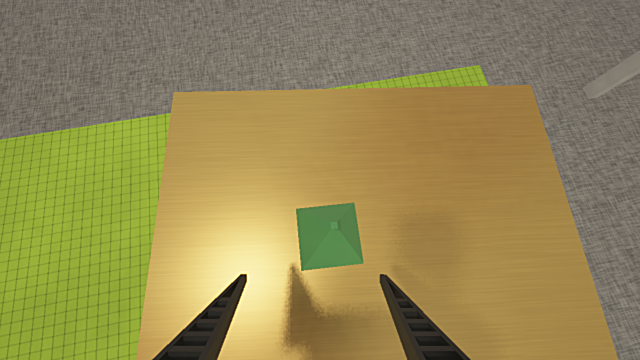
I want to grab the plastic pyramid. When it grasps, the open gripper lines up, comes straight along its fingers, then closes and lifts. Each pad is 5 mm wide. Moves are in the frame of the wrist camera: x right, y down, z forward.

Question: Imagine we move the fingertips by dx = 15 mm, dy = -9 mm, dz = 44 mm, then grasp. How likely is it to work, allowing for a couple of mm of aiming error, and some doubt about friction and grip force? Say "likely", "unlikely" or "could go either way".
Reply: could go either way
